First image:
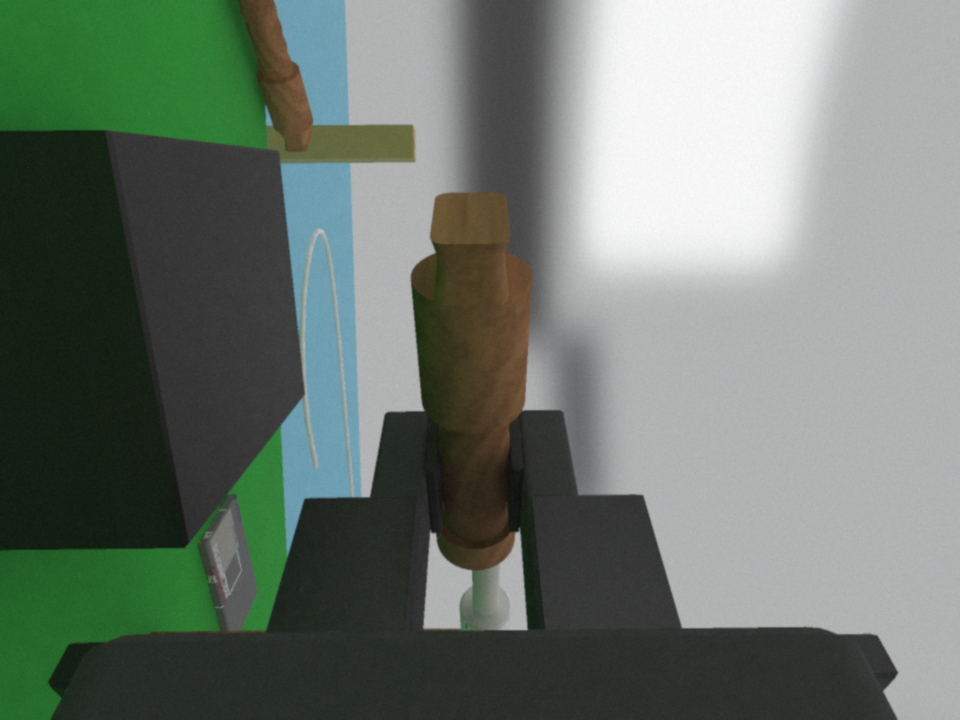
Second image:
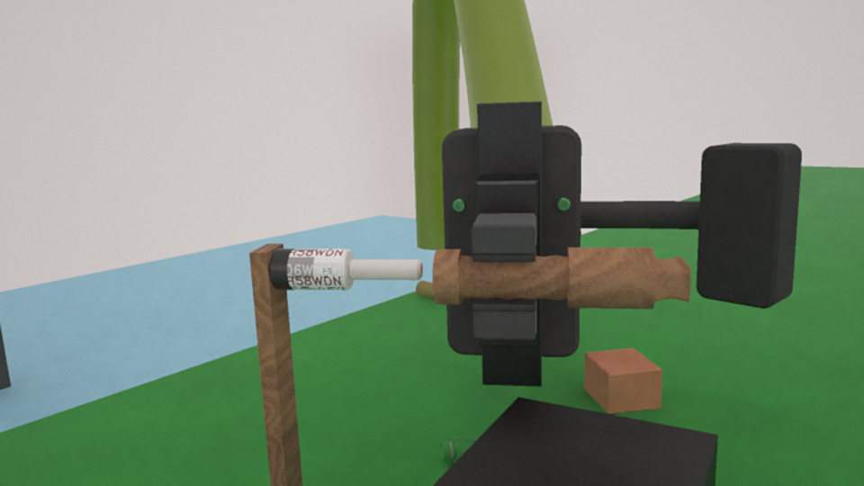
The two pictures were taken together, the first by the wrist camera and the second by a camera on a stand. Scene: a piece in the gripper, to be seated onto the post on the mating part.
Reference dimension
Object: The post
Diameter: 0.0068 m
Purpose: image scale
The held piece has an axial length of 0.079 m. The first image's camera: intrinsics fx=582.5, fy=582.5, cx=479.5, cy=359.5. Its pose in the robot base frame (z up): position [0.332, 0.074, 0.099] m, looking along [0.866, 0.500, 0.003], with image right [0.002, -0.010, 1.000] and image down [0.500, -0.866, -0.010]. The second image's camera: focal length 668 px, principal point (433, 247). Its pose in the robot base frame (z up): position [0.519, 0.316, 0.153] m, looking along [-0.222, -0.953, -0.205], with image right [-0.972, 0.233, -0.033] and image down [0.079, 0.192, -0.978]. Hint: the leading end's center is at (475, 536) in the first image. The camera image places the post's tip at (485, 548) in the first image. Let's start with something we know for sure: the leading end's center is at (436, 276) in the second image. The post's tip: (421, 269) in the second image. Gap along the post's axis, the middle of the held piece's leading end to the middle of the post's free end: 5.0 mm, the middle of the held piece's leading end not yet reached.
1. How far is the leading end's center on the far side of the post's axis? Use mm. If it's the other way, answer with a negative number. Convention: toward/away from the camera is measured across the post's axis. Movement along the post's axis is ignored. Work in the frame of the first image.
0.0

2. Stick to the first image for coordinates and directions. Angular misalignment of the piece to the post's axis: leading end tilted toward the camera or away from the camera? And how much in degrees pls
0°

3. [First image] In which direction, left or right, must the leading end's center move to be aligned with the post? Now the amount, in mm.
right, 2.3 mm

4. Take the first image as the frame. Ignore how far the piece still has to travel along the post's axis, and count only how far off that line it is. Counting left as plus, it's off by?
2.3 mm
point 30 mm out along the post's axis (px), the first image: (485, 461)
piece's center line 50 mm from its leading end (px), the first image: (472, 366)
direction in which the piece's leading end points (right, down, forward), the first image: [0.01, 0.79, 0.61]
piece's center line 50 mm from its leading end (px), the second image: (590, 277)
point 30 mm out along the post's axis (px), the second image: (512, 270)
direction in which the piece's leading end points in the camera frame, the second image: [-0.99, 0.00, 0.16]
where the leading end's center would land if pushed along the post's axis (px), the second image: (421, 276)
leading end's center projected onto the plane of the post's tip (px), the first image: (476, 548)

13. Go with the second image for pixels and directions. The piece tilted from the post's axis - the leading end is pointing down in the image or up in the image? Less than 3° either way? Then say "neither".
neither

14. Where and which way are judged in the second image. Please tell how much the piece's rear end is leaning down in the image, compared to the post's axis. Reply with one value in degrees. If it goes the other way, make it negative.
0
